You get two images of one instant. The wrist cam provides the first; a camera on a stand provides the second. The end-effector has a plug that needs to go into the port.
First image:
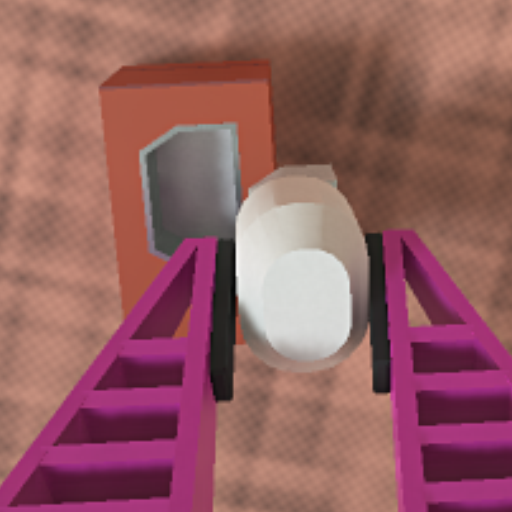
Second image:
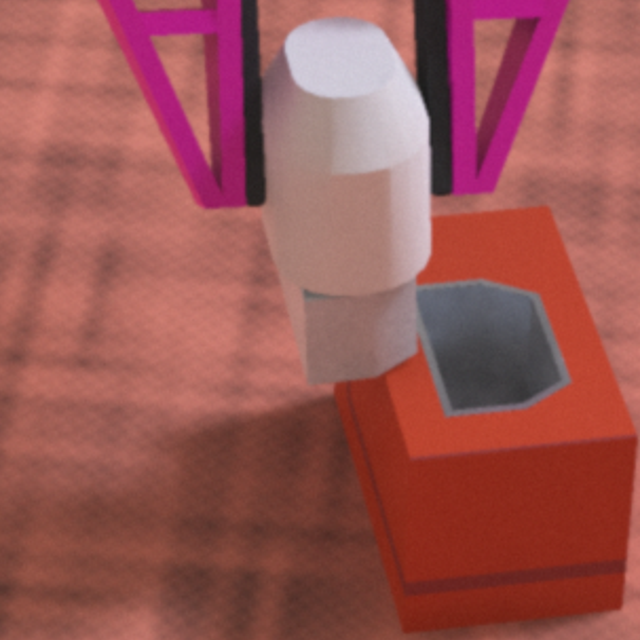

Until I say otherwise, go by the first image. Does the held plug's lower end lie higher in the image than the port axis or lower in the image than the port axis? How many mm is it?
5 mm lower
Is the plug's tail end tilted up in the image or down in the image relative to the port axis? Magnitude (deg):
0°
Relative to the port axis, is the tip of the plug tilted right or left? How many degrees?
3° left
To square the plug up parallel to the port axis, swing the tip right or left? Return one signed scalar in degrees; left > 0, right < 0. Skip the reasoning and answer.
-3
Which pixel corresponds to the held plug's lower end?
(292, 231)
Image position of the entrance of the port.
(193, 199)
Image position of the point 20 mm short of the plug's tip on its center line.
(301, 274)
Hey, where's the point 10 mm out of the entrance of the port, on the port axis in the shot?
(187, 218)
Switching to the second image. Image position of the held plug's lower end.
(348, 320)
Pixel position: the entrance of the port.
(489, 344)
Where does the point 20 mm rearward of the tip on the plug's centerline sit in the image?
(343, 157)
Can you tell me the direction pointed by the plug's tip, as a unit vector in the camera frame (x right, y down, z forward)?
[0.04, 0.79, 0.61]
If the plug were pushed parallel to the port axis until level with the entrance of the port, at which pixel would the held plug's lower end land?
(348, 324)
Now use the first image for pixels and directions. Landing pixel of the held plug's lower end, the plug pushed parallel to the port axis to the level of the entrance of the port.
(292, 231)
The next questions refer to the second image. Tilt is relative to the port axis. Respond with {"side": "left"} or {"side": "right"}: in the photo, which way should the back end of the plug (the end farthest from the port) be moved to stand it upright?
{"side": "right"}
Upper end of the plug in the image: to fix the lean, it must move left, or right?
right
